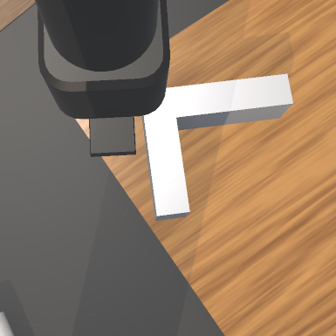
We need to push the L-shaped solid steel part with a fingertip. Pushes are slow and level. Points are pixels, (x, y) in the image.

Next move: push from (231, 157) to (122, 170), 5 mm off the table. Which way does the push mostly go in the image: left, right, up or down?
left

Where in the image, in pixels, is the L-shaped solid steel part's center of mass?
(194, 130)

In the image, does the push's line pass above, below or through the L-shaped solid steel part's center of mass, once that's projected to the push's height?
Below it

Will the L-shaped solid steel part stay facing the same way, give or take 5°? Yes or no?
No
